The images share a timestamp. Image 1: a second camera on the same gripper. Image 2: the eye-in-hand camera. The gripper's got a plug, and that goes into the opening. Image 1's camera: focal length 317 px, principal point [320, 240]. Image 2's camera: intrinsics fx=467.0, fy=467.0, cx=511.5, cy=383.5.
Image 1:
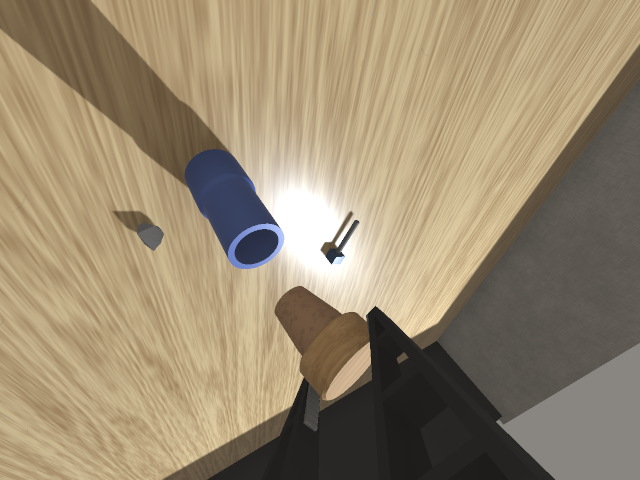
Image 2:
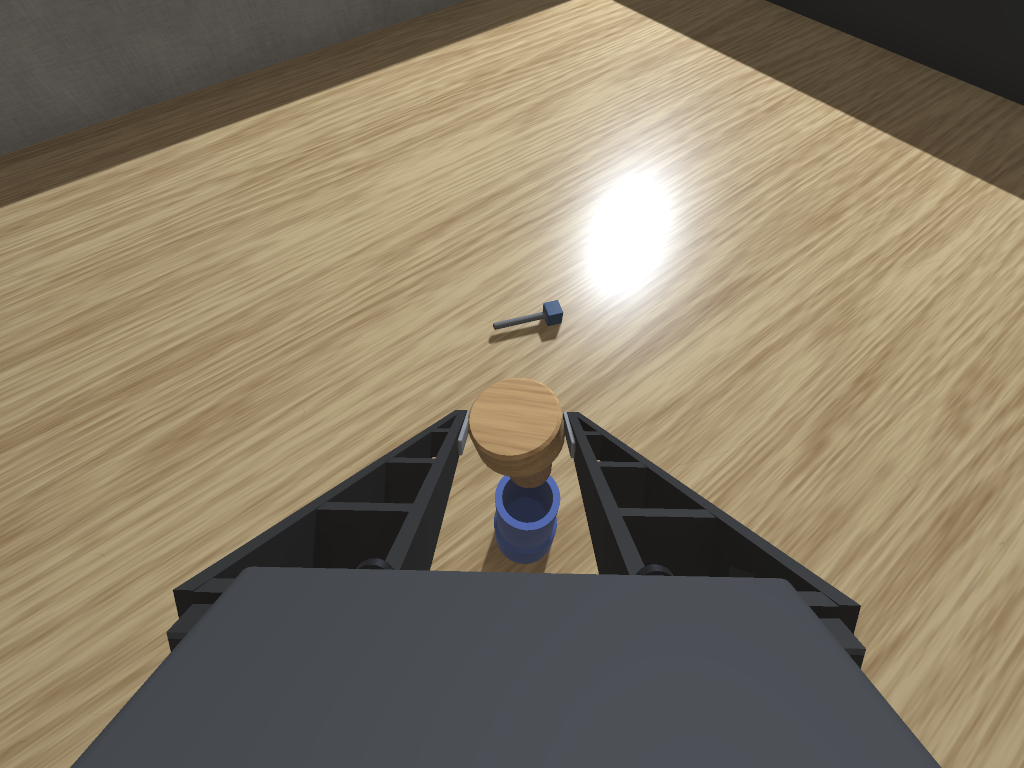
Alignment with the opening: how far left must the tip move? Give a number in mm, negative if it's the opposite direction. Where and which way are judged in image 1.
0

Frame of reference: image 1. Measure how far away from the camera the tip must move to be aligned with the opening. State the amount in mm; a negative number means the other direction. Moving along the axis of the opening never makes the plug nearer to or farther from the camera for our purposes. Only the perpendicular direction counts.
0

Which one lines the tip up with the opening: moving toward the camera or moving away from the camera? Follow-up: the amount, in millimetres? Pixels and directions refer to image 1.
0 mm
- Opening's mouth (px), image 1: [257, 247]
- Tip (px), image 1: [290, 301]
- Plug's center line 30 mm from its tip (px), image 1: [338, 352]
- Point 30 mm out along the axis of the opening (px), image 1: [284, 292]
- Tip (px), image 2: [530, 467]
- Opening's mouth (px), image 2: [527, 497]
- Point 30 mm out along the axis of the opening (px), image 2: [529, 473]
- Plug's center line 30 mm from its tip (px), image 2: [517, 428]
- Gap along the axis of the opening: 35 mm
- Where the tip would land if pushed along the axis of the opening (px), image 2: [527, 496]
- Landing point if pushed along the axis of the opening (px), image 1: [257, 247]
